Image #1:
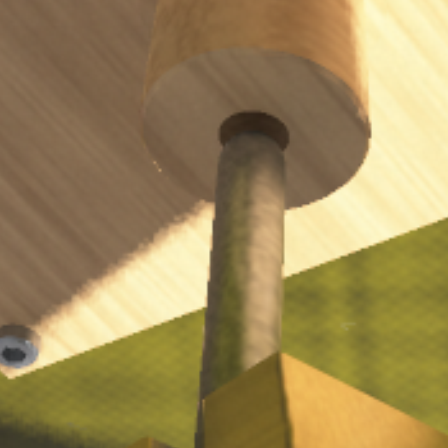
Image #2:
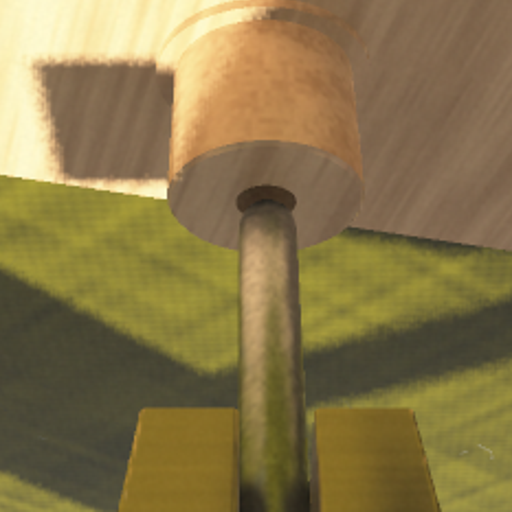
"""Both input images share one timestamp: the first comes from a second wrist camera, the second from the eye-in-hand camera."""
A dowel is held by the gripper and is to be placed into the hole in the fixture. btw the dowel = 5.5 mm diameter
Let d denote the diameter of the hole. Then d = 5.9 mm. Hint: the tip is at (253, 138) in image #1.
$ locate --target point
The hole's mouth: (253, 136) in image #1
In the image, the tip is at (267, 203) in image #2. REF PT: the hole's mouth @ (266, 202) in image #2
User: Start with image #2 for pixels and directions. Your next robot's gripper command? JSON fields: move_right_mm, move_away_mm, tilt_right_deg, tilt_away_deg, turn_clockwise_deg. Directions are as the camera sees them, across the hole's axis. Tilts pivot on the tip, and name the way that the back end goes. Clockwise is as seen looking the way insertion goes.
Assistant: {"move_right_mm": -0.1, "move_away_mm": 0.0, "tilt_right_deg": 0, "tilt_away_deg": 0, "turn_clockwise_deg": 0}
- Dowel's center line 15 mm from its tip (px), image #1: (243, 325)
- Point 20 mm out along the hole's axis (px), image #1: (239, 396)
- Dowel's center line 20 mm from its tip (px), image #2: (273, 446)
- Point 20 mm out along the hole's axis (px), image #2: (270, 444)
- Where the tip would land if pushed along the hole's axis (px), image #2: (267, 202)
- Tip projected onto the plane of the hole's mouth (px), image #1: (253, 137)

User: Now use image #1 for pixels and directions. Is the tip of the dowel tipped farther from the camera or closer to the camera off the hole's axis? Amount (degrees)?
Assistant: Closer, 0.4°
